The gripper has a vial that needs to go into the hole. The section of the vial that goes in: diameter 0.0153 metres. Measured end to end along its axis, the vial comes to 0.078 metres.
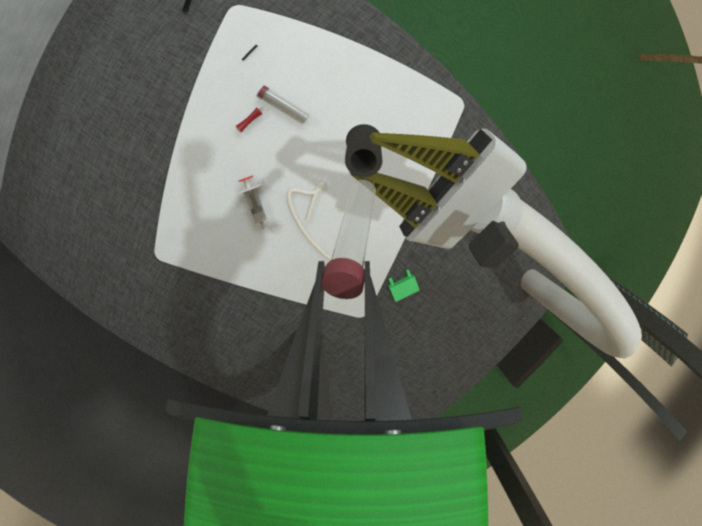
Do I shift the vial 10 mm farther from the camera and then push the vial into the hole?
Not yet. That move goes the wrong way. Tilt the vial's tail end 6 deg right, pivoting on its tip. Shift the vial 10 mm closer to the camera. Then guide it straight in.

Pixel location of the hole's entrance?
(363, 160)

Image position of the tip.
(363, 189)

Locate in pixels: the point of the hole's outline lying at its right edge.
(376, 161)

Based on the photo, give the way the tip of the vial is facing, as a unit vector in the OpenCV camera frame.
[0.15, -0.72, 0.68]

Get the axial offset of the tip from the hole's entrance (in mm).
21 mm

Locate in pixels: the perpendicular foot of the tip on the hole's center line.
(363, 175)

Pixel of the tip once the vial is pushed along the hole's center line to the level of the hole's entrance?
(363, 173)
